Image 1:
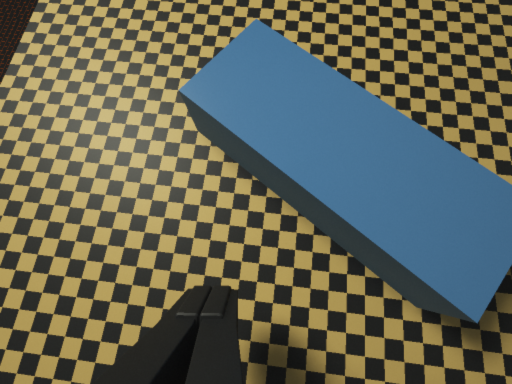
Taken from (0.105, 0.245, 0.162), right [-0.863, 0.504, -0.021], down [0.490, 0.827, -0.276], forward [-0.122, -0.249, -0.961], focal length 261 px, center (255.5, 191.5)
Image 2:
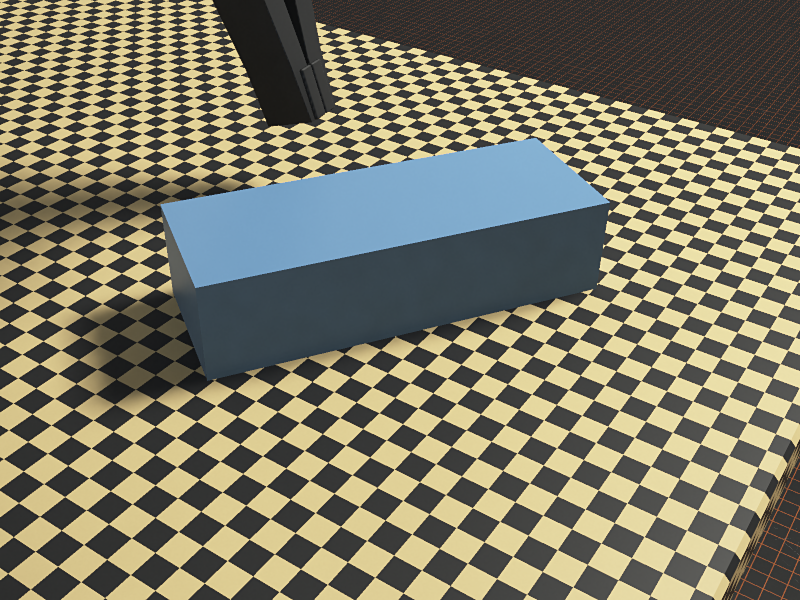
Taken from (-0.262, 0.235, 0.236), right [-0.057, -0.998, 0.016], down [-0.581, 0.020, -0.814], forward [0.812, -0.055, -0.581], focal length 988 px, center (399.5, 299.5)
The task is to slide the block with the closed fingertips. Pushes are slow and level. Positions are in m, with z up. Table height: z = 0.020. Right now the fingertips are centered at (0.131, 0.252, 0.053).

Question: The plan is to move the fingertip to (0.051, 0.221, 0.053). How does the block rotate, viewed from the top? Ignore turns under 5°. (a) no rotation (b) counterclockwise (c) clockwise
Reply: a

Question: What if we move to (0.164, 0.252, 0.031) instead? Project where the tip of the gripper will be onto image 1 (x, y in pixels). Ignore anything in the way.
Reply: (156, 350)

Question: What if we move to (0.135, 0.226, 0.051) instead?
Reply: (175, 264)
